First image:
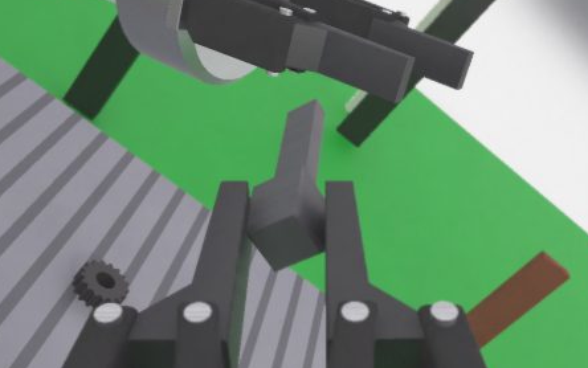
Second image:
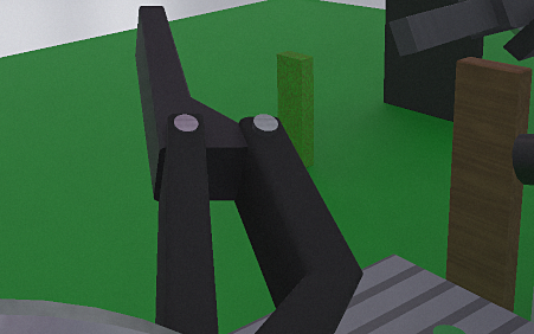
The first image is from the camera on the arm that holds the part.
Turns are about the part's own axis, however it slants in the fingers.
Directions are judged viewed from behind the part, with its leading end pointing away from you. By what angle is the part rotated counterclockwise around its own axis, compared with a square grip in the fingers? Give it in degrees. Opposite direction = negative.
29
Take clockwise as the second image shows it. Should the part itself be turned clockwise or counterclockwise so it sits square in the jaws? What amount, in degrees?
Counterclockwise, 29°
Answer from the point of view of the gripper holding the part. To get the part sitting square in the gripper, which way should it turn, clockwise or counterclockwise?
Clockwise
